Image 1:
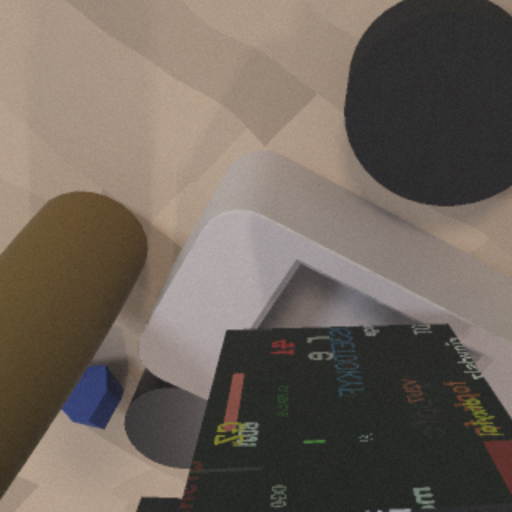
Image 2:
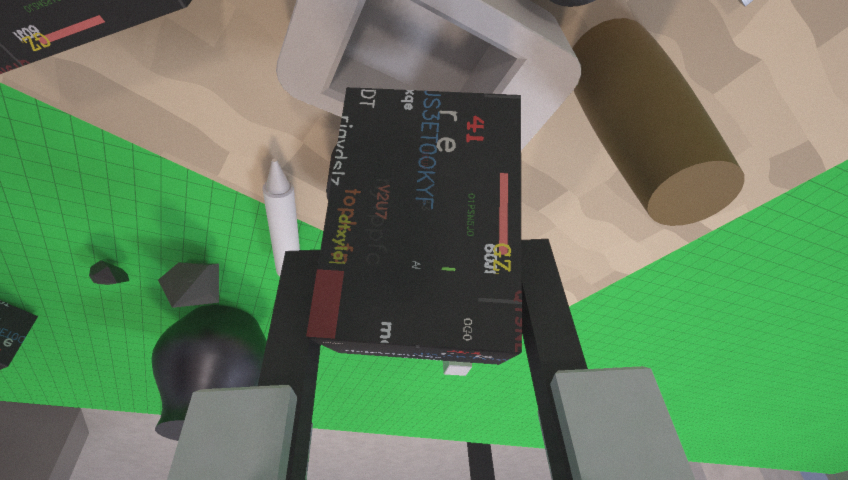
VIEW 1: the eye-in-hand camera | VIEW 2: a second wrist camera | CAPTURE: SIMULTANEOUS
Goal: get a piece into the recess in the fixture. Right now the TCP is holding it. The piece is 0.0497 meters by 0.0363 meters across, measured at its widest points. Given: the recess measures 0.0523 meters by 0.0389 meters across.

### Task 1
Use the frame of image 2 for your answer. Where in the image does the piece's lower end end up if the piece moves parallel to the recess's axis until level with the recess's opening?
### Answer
(430, 93)
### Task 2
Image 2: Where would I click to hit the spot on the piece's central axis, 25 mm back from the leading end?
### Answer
(427, 196)
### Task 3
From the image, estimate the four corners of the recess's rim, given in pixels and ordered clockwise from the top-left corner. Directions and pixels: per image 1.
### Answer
(299, 268), (483, 361), (401, 457), (227, 376)
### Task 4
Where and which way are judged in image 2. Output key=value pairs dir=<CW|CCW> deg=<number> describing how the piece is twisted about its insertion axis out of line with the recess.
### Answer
dir=CCW deg=30
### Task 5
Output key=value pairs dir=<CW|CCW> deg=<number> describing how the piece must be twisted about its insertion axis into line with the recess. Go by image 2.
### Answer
dir=CW deg=30
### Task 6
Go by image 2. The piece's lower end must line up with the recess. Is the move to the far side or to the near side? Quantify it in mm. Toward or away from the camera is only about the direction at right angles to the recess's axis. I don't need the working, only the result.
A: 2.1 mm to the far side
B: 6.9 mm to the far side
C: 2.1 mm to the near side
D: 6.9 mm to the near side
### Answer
D
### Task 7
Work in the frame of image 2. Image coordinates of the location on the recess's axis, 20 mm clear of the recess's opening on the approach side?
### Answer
(424, 110)
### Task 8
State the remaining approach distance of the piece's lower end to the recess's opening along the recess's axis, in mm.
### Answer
19.1 mm
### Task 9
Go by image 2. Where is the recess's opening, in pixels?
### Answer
(421, 76)
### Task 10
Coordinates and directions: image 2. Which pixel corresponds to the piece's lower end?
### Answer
(433, 126)
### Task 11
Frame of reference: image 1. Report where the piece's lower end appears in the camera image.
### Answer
(338, 405)
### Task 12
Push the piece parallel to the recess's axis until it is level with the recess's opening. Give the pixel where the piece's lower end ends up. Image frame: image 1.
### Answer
(343, 347)
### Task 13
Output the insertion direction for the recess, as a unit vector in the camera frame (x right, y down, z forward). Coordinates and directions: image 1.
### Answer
[0.03, -0.39, 0.92]
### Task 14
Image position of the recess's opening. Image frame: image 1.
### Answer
(353, 368)
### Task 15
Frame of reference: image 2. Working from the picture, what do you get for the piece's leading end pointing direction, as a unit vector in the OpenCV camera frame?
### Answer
[0.07, -0.93, 0.35]
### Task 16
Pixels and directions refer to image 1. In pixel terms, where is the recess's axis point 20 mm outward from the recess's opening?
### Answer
(350, 432)
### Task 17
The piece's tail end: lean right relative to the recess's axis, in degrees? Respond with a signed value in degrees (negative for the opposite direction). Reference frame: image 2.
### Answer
-8
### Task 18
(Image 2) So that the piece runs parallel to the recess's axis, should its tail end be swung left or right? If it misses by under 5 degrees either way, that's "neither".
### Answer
right
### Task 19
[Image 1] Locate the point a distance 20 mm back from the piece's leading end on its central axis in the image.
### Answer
(345, 450)
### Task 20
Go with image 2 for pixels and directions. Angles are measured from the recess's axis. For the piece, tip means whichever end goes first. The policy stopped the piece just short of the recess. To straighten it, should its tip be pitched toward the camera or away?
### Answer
Its tip should be pitched away from the camera.
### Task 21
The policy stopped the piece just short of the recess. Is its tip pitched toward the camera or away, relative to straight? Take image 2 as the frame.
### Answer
Its tip is pitched toward the camera.
